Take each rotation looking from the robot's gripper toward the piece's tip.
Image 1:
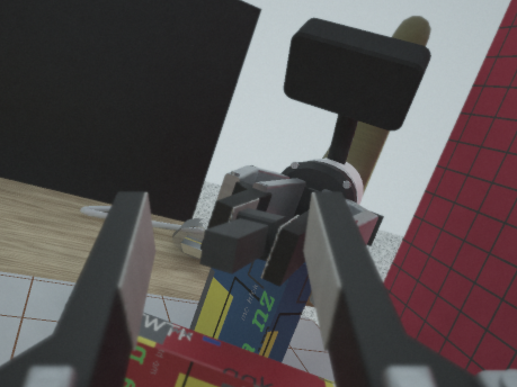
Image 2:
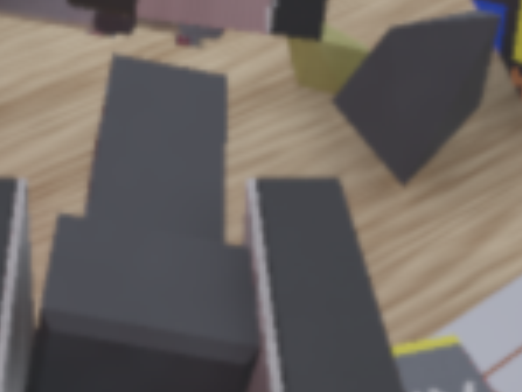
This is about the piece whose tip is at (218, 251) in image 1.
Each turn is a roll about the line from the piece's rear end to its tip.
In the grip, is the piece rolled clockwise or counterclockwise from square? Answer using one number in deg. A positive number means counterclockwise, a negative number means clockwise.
-10
